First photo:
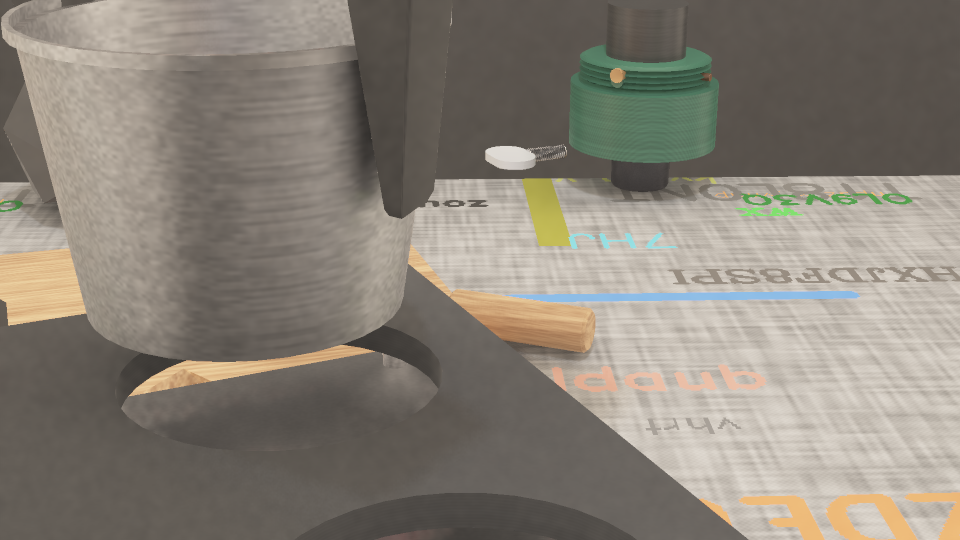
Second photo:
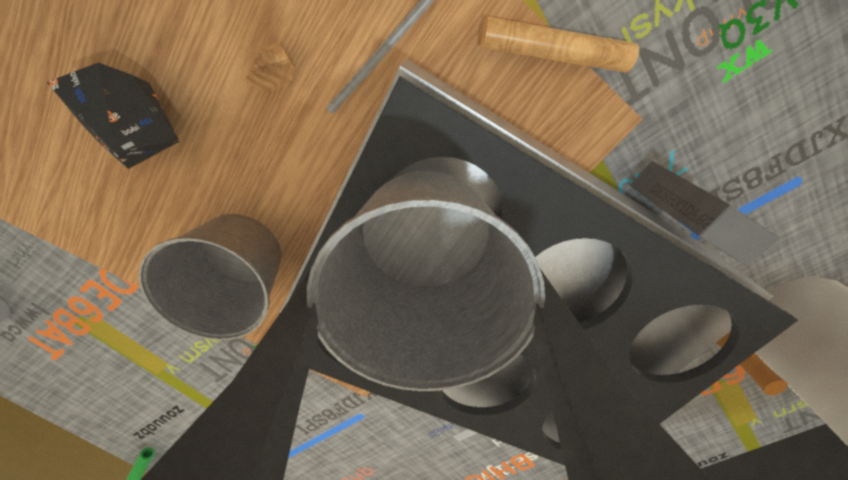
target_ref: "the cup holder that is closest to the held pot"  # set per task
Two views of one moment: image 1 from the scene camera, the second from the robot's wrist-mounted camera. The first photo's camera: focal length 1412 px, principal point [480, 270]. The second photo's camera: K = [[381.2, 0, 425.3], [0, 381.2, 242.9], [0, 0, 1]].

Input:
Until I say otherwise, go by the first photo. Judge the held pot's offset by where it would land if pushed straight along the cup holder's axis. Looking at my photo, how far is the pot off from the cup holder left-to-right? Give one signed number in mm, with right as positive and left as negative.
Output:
-4.8 mm
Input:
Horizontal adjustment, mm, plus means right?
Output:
4.8 mm
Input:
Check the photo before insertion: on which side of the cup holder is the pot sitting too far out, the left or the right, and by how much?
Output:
The left, 4.8 mm
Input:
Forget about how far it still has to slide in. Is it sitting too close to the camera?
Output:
No
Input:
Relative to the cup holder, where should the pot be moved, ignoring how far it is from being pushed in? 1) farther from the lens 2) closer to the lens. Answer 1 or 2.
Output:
2
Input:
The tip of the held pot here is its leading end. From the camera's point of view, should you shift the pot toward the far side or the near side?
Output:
The near side
